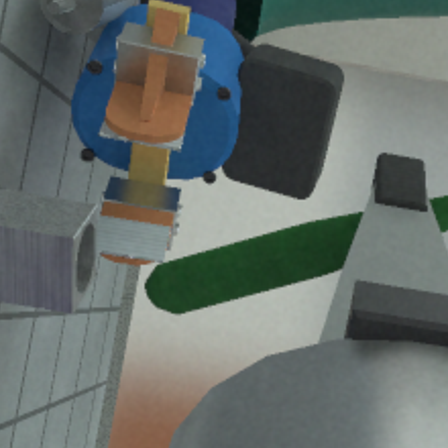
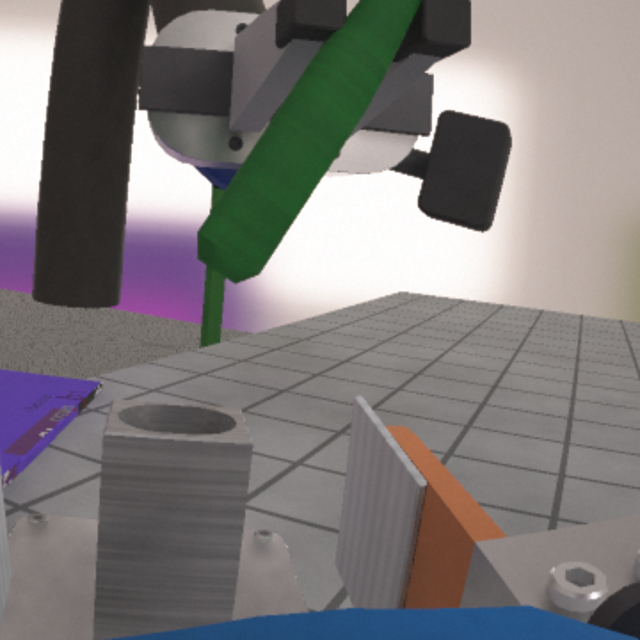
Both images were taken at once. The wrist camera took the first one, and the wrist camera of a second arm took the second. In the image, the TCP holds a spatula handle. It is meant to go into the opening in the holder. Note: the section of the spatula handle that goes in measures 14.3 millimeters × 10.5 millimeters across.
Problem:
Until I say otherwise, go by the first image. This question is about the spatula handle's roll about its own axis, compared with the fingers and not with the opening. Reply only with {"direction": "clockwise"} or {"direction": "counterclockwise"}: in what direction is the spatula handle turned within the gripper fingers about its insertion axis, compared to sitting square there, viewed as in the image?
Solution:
{"direction": "counterclockwise"}
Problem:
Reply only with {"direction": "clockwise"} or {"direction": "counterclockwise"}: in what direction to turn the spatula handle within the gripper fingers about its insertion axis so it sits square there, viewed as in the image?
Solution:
{"direction": "clockwise"}
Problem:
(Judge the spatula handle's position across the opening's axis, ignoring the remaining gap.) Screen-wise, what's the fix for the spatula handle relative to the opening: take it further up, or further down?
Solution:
Take it further up on the screen.
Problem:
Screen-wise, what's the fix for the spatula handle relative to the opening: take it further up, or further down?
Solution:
Take it further up on the screen.
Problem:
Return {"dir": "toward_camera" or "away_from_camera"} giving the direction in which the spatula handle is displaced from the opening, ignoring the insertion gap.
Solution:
{"dir": "toward_camera"}
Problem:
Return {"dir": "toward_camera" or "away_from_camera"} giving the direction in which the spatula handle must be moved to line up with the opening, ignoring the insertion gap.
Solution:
{"dir": "away_from_camera"}
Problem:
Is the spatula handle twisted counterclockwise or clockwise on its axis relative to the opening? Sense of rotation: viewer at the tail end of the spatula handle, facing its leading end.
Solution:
counterclockwise
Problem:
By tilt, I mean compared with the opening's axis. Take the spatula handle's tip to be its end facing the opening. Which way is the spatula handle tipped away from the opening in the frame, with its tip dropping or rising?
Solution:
dropping
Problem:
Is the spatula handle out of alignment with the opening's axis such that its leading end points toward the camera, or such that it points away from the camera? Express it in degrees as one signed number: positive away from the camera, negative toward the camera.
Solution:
20
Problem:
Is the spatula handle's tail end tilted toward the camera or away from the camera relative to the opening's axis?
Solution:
toward
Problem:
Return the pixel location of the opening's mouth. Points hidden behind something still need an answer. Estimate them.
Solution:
[86, 258]
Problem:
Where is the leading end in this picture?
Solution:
[154, 293]
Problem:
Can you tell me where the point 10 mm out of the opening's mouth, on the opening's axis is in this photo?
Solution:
[124, 264]
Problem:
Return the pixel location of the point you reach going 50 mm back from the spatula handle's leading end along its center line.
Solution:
[345, 240]
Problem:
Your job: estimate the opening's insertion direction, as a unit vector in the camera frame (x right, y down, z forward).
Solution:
[-0.98, -0.17, -0.10]
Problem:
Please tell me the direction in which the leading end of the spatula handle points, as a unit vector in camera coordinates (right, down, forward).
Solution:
[-0.95, 0.25, 0.19]
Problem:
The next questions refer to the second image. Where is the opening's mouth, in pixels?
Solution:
[177, 418]
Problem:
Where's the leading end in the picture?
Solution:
[216, 271]
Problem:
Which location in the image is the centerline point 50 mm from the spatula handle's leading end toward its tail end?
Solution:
[358, 54]
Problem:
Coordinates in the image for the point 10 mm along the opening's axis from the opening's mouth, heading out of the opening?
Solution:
[182, 359]
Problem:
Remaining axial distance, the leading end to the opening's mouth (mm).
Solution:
22.5 mm
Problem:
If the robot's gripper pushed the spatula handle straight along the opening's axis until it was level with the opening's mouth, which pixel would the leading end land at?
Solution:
[206, 389]
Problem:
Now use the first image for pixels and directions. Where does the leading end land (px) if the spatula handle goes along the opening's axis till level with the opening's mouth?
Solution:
[60, 278]
